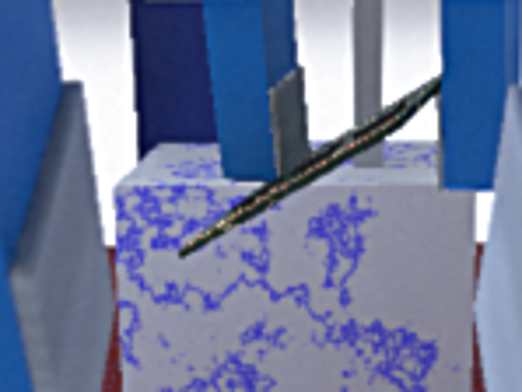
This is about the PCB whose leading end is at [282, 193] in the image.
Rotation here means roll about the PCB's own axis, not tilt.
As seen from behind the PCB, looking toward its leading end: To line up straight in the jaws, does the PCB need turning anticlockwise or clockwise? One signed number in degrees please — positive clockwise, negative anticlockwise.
-31
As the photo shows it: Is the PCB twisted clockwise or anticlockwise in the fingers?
Anticlockwise
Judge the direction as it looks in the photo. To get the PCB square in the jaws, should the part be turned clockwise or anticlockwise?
Clockwise
